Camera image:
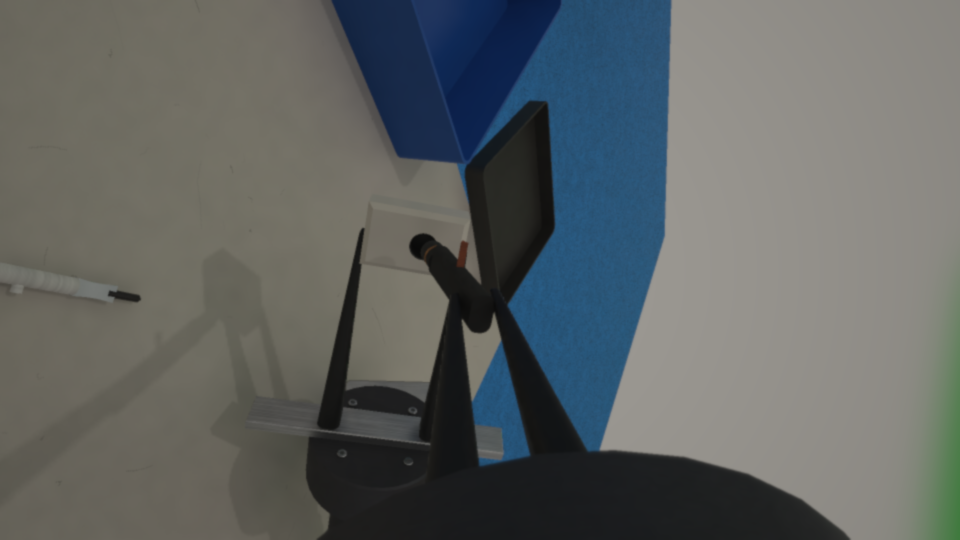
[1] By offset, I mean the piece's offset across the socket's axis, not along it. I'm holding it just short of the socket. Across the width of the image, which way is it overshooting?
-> To the right.

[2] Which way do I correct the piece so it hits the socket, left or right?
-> left

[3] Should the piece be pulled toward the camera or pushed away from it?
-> pushed

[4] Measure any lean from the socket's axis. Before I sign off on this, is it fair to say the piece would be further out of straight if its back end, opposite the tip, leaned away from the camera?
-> No

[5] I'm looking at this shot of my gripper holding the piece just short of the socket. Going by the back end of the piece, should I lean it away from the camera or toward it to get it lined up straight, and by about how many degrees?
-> Away from the camera, 2°

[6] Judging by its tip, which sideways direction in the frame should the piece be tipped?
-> Right

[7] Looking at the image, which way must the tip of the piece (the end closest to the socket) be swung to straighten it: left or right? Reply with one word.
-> right
